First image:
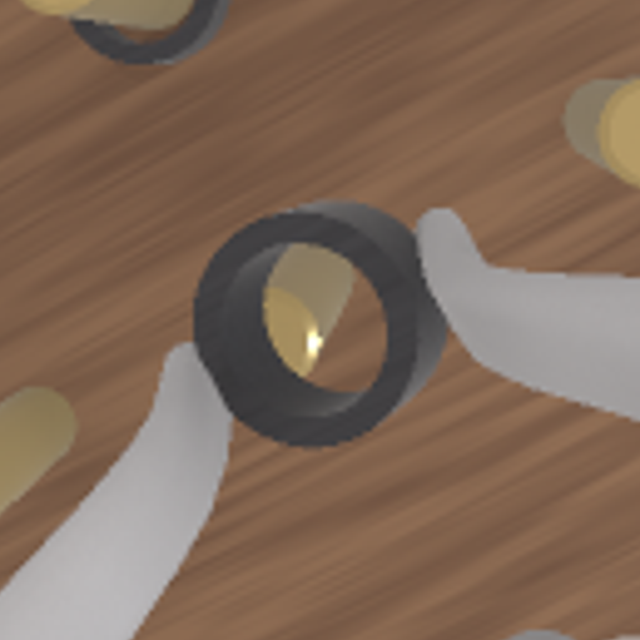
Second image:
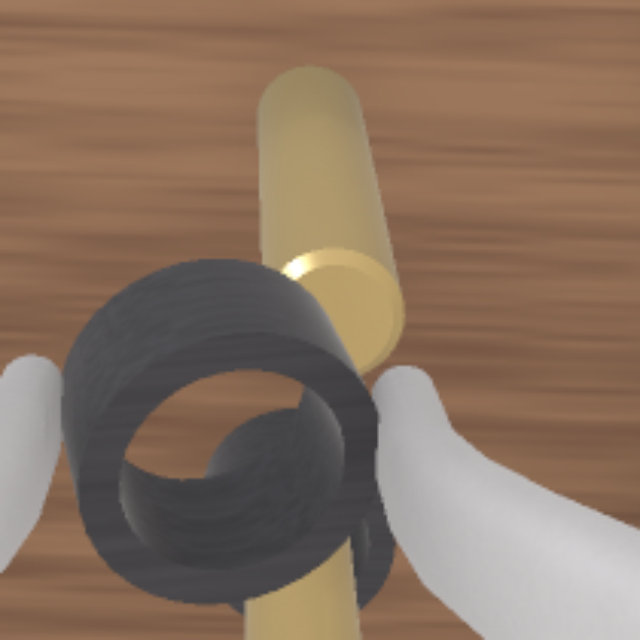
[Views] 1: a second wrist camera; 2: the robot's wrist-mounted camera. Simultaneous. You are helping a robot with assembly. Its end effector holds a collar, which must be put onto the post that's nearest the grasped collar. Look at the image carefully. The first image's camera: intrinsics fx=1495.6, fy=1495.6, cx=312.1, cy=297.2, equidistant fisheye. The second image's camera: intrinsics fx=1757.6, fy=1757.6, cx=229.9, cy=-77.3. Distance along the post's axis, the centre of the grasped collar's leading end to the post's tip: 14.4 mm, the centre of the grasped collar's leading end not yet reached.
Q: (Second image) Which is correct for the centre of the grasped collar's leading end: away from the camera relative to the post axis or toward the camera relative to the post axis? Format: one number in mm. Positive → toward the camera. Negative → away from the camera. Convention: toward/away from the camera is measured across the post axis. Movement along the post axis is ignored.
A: 1
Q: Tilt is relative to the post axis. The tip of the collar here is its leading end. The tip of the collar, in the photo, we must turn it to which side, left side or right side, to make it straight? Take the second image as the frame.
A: right
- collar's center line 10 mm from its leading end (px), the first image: [311, 326]
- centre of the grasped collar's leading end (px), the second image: [201, 387]
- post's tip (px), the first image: [263, 342]
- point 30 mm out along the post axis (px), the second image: [353, 477]
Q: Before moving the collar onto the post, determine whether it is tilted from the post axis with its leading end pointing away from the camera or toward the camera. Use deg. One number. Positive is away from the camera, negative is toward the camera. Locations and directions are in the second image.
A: -7
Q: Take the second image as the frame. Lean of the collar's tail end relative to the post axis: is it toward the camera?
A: no
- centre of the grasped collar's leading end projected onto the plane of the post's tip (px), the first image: [349, 293]
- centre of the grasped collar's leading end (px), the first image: [340, 311]
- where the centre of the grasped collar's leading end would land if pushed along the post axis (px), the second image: [204, 318]
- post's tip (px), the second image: [334, 320]
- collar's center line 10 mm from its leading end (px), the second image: [225, 451]
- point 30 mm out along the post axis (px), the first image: [227, 390]
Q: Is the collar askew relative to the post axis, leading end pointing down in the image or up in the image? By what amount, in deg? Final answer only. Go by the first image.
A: up, 2 deg
